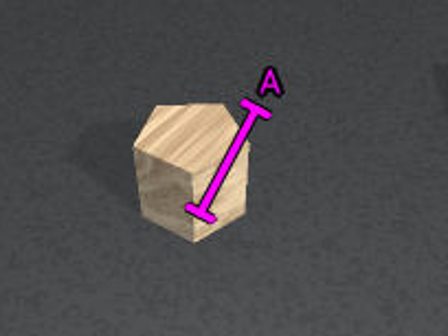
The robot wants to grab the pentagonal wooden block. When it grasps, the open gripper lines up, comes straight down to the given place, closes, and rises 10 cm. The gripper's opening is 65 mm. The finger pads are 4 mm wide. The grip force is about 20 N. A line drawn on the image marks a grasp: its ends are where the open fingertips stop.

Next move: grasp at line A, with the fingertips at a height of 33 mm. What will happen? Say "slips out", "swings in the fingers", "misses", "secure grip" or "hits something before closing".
slips out
